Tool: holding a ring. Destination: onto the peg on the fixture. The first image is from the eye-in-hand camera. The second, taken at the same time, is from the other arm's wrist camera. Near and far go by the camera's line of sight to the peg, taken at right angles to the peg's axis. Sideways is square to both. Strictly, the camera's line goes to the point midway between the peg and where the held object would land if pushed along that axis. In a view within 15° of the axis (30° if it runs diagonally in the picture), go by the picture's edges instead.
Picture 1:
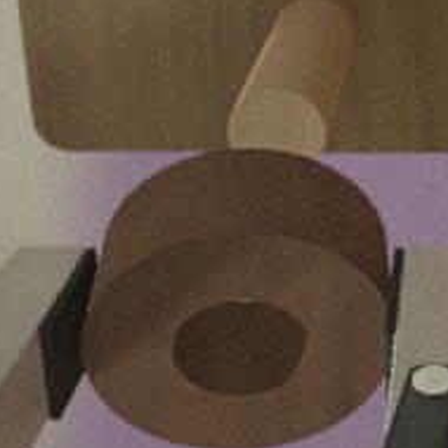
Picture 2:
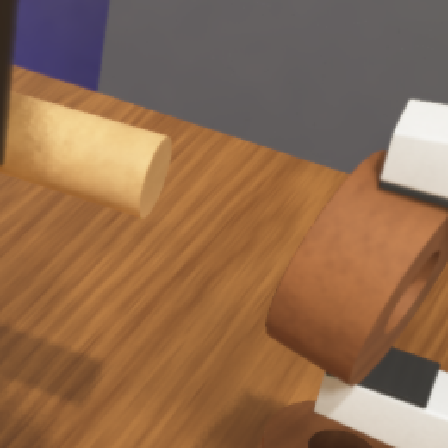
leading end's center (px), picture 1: [248, 256]
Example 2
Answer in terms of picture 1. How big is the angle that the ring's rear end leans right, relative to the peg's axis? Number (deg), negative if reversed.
11
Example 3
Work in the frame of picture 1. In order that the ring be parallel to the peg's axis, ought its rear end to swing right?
no
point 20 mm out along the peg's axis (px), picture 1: [253, 193]
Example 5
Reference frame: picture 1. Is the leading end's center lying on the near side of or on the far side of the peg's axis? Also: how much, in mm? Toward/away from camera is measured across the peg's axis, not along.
1.6 mm to the far side
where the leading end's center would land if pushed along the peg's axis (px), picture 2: [150, 190]
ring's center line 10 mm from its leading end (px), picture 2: [378, 273]
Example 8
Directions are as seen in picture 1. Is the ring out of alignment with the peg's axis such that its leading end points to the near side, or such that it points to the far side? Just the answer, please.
near side
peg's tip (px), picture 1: [276, 133]
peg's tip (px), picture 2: [155, 177]
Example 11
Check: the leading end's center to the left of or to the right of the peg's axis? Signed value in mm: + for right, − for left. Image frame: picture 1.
2.4
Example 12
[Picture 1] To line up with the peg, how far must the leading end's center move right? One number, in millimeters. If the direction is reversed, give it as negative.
-2.4
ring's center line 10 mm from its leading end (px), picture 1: [244, 311]
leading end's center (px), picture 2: [326, 244]
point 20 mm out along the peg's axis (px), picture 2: [258, 208]
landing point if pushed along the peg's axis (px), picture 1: [286, 146]
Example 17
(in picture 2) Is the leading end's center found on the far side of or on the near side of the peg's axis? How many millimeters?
1.1 mm to the near side
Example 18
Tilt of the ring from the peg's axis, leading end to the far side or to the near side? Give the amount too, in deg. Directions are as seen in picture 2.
6 degrees to the far side
